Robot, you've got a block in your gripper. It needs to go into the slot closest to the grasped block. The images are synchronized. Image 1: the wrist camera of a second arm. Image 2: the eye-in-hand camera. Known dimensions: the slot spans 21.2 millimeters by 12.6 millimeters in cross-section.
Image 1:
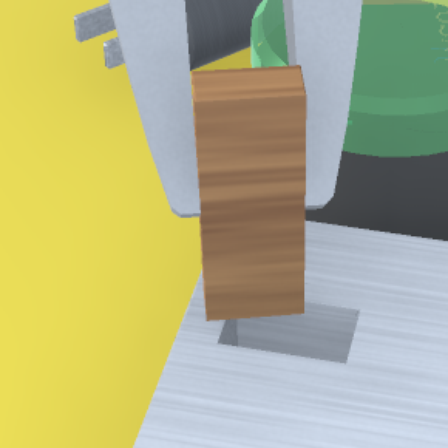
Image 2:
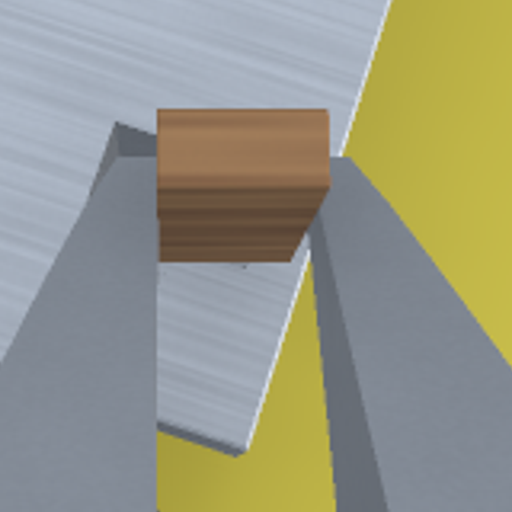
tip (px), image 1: (253, 302)
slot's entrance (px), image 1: (289, 326)
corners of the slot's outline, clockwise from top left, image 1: (235, 290), (360, 309), (346, 363), (217, 343)
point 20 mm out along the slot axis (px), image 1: (289, 234)
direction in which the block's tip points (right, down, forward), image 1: [-0.02, 0.70, 0.71]
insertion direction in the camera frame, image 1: [-0.02, 0.70, 0.71]
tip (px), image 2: (224, 232)
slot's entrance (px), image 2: (179, 194)
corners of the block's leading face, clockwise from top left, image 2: (158, 202), (289, 202), (290, 262), (158, 262)
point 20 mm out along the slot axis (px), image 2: (180, 157)
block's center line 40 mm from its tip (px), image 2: (241, 157)
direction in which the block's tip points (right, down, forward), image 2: [0.00, 0.22, 0.98]
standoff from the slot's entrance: 0.1 cm
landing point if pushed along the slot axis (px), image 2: (223, 233)
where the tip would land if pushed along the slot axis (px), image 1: (253, 308)
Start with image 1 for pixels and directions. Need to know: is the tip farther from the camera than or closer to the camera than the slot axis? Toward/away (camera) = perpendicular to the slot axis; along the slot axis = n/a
farther
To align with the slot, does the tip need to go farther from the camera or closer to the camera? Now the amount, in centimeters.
closer, 0.4 cm
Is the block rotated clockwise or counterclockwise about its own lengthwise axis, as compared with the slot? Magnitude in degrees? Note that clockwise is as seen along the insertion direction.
counterclockwise, 19 deg
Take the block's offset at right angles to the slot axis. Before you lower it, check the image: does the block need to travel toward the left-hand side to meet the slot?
No
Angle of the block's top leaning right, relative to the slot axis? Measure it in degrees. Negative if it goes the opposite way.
0
